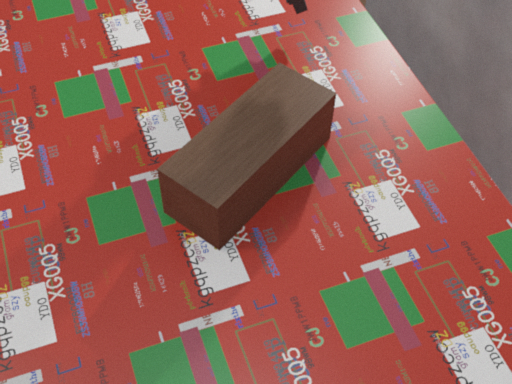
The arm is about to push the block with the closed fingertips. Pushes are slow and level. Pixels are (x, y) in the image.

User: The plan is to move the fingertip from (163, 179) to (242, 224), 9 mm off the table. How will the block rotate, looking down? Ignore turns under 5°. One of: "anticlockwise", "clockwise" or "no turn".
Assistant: anticlockwise
